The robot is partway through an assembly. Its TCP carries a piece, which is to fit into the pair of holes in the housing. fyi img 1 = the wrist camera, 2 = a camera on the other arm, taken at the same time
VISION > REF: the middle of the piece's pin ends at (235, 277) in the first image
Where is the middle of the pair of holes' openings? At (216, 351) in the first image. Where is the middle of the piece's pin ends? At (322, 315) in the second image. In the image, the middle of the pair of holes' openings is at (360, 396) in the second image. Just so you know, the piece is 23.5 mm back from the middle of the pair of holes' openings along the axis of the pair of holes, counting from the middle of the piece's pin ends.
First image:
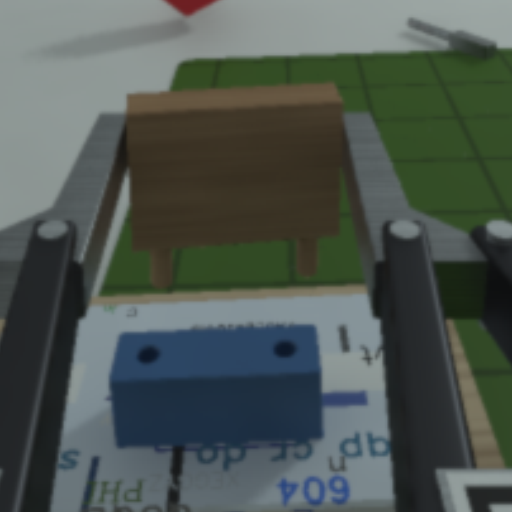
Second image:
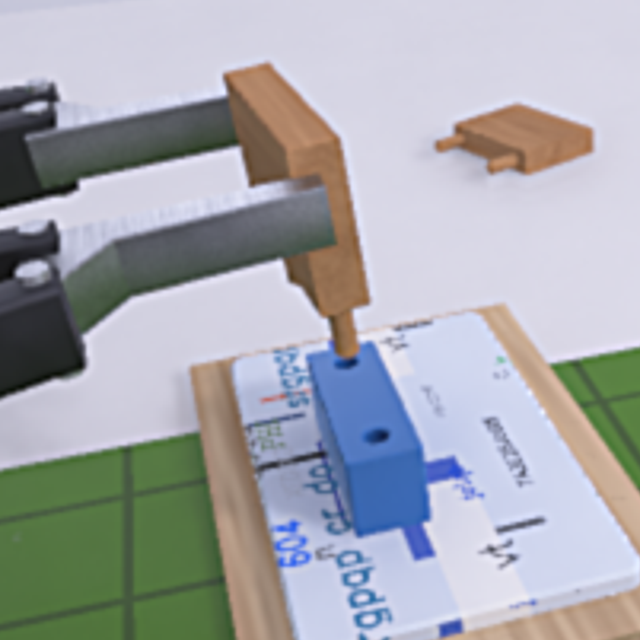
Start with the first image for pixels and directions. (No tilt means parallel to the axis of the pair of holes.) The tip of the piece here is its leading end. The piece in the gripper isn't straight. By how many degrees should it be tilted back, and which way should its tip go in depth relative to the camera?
3°, tip toward the camera
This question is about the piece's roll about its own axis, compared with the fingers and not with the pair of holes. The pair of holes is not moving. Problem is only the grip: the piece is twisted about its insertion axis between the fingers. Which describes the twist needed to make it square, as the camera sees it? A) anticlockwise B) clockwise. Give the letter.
B
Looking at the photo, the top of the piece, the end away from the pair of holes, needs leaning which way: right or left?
left
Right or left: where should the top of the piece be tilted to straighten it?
left
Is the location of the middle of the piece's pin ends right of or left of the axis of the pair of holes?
Right
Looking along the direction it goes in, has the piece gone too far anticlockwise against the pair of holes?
Yes
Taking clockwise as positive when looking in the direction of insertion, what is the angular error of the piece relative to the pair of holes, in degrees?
-7°
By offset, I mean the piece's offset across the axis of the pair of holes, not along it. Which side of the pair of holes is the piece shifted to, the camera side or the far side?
The camera side, 6.1 mm.
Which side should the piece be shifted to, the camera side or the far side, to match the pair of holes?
The far side, 6.1 mm.
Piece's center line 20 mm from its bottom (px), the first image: (234, 198)
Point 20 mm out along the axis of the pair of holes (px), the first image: (210, 276)
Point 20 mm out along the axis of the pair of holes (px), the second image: (347, 313)
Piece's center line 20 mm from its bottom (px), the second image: (302, 223)
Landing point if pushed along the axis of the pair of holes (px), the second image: (338, 416)
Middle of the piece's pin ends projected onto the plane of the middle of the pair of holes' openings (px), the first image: (240, 368)
